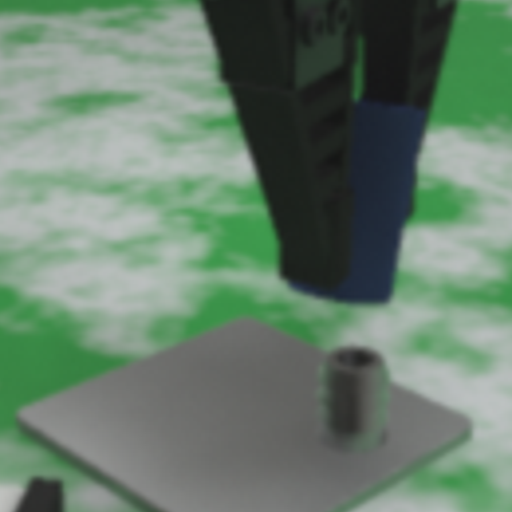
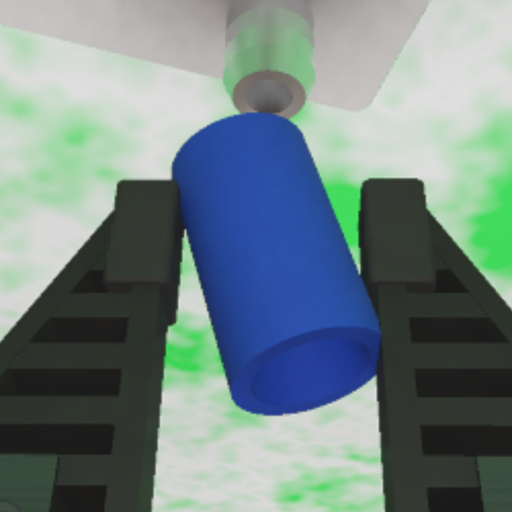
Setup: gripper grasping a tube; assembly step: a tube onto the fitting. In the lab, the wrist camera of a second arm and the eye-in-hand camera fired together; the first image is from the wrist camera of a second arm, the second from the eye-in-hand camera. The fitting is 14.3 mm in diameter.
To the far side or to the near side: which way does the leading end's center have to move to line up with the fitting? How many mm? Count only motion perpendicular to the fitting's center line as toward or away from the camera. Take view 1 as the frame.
far side, 2.9 mm
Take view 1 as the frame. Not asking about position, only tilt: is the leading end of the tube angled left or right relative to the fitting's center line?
left
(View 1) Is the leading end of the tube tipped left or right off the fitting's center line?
left
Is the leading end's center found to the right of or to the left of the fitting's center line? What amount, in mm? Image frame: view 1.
left, 3.6 mm
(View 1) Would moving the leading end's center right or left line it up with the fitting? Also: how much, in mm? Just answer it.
right, 3.6 mm
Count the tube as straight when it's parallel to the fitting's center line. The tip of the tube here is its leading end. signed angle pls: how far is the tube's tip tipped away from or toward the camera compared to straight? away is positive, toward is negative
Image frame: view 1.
-15°
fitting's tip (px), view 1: [355, 358]
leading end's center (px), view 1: [339, 293]
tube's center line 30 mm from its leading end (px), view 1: [366, 126]
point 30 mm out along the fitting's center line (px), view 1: [362, 210]
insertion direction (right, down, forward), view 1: [-0.01, 0.86, 0.52]
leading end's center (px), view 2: [238, 161]
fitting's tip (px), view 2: [269, 97]
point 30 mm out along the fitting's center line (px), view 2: [266, 259]
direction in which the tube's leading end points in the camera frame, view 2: [-0.26, -0.75, 0.61]
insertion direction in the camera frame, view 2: [0.01, -0.77, 0.64]
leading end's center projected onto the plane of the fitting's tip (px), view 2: [241, 86]
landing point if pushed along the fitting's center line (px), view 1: [336, 365]
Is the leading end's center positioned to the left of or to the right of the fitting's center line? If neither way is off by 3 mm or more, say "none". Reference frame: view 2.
left
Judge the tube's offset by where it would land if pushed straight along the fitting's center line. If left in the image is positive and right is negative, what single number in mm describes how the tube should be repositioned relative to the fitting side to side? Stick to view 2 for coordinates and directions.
-4.1 mm
